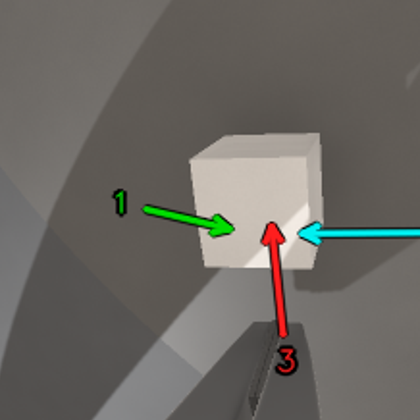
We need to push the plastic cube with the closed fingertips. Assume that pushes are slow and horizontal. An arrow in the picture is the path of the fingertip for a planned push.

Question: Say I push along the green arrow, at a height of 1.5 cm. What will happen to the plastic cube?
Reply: It slides, and turns counterclockwise by about 20° (seen from above).
